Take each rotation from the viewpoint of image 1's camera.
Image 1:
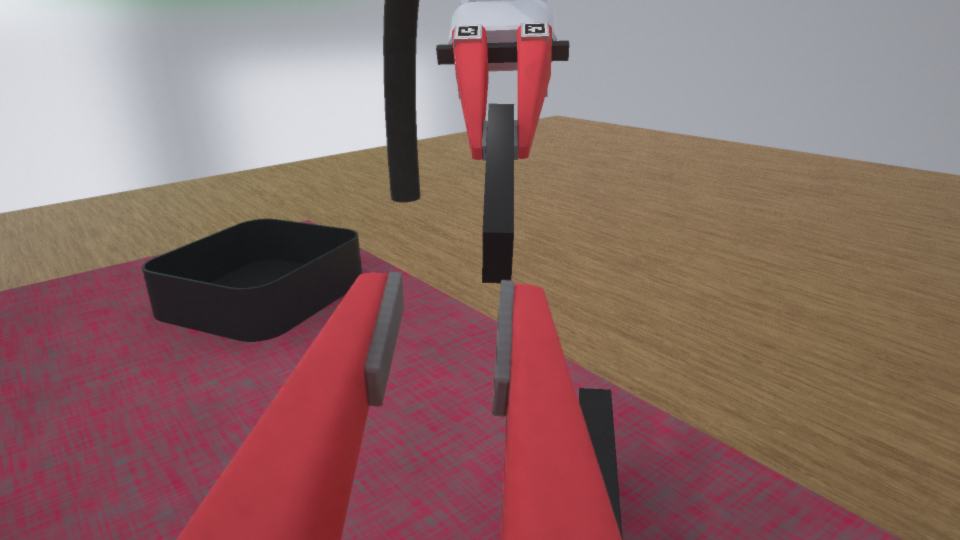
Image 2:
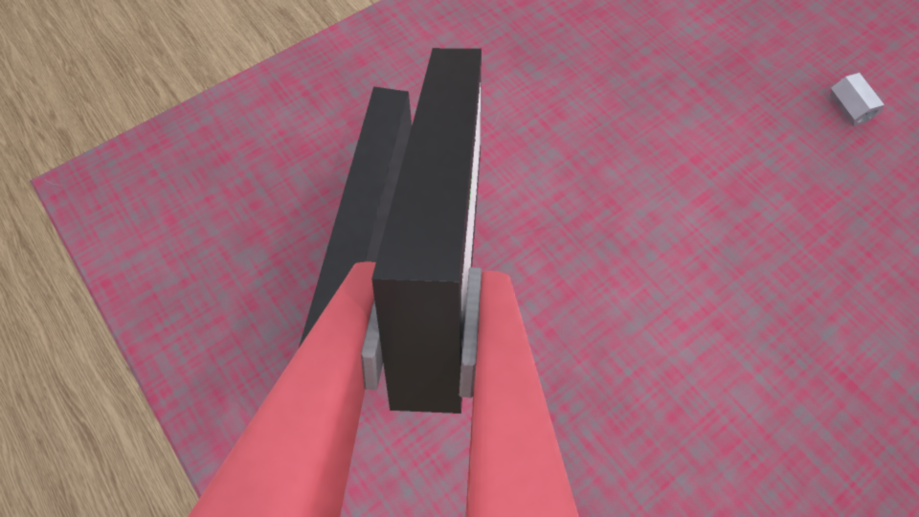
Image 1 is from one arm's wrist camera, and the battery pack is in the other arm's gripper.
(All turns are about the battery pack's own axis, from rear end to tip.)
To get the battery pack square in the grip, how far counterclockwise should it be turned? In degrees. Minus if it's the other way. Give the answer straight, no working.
3.2

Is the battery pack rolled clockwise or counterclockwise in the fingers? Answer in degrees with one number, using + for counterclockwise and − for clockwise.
-3.2

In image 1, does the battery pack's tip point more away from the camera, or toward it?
Toward
